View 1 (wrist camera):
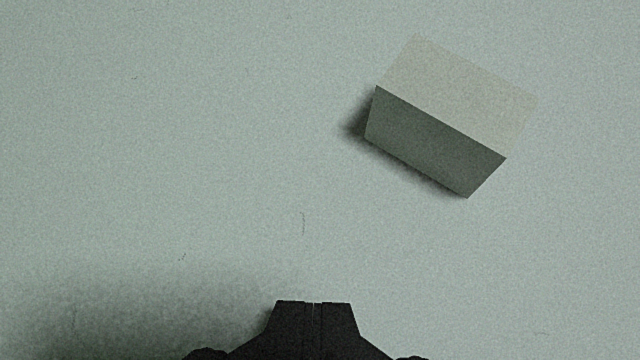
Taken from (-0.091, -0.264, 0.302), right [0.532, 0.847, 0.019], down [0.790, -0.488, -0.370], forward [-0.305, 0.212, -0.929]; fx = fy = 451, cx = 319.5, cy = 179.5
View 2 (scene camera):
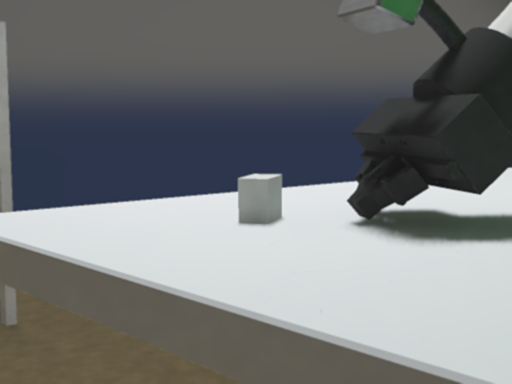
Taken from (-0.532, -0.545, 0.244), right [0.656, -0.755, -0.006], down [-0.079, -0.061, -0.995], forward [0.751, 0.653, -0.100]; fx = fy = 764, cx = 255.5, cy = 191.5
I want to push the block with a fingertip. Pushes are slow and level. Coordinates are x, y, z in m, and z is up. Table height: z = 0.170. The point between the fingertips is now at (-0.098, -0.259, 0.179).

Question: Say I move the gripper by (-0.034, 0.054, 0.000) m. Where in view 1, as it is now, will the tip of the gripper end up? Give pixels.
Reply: (401, 128)

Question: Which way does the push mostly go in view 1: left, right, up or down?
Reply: up

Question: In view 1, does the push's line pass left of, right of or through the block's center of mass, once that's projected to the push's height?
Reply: Left of it

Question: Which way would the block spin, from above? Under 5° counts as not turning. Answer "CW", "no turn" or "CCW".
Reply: CW

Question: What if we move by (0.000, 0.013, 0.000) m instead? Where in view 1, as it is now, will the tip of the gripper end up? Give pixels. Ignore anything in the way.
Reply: (353, 297)

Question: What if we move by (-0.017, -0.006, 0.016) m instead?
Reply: (254, 266)

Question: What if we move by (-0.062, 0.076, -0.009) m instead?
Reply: (402, 51)

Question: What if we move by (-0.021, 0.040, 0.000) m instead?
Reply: (388, 184)

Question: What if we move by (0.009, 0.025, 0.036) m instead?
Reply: (446, 280)
